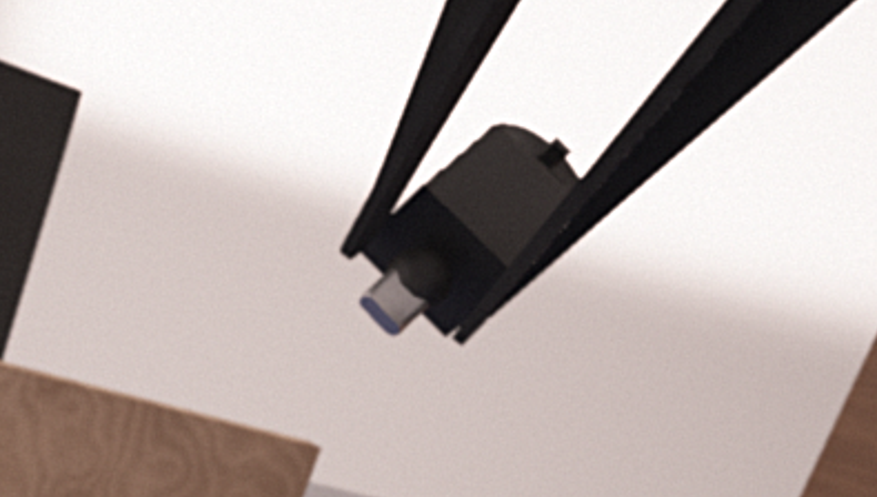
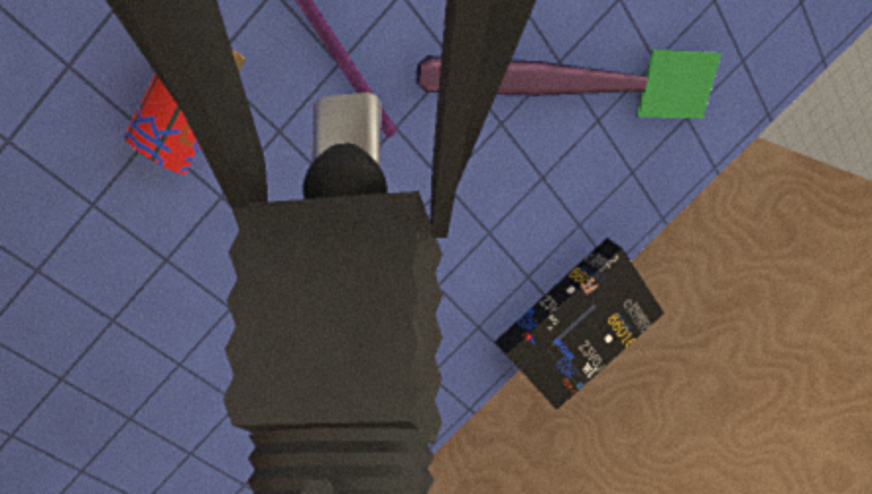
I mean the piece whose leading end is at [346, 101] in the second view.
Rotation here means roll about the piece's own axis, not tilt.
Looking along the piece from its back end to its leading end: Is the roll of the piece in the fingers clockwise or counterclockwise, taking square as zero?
counterclockwise

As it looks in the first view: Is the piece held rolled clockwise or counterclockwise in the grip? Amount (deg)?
clockwise, 11°

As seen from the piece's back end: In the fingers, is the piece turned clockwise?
no

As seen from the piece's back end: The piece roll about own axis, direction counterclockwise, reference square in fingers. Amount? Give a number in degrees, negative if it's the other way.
11
